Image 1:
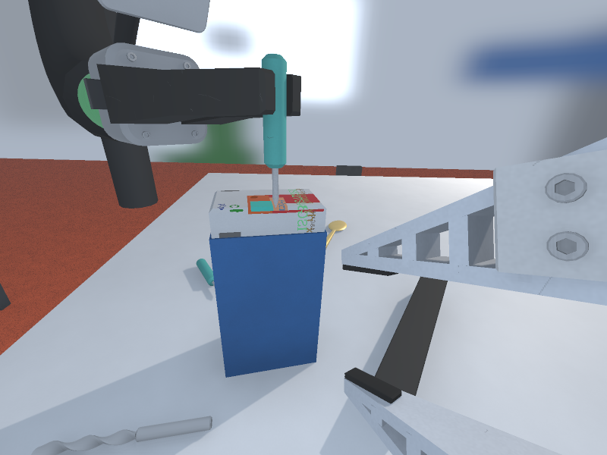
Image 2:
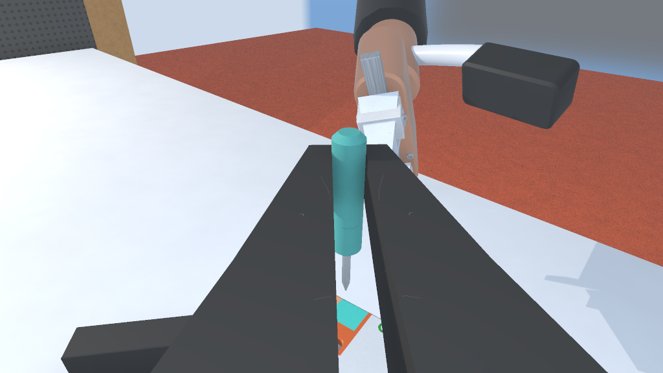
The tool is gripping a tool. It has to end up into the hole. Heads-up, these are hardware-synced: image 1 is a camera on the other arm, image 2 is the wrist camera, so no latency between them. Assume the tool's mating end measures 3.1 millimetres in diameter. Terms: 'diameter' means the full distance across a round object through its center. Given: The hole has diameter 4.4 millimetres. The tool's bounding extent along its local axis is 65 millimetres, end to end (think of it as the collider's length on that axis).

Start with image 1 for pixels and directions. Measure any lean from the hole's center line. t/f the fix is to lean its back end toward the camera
true
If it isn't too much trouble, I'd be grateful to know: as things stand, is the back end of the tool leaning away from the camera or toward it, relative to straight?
Away
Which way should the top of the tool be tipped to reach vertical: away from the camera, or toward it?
toward
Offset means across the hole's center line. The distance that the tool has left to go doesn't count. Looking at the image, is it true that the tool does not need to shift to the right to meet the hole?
Yes
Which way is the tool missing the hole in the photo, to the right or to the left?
It's missing it to the right.
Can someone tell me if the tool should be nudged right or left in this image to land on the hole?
It should be nudged left.
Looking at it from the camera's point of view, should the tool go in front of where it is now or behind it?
behind
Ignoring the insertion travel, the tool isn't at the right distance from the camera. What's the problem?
It's too close to the camera.
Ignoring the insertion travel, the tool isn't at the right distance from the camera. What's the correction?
Move it farther from the camera.
